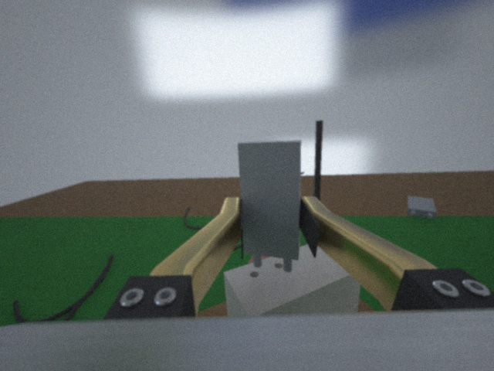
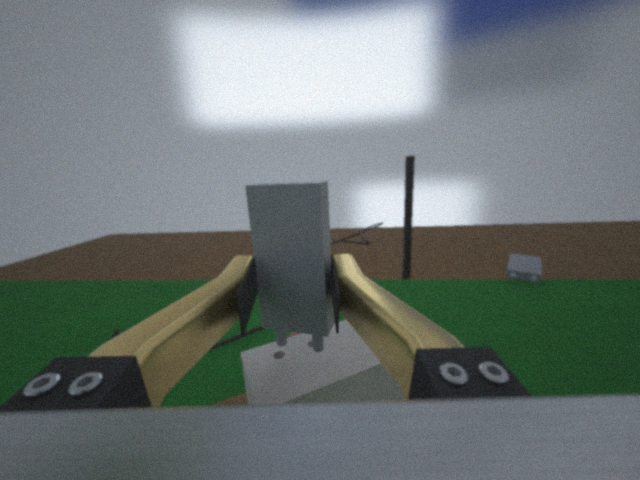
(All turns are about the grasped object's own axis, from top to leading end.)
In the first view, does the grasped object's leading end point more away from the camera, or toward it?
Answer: Away

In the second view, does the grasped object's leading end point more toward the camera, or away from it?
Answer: Away

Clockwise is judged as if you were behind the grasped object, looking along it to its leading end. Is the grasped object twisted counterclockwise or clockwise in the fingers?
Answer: Clockwise

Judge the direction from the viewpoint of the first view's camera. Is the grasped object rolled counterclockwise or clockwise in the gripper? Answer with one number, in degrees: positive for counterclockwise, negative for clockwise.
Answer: -19
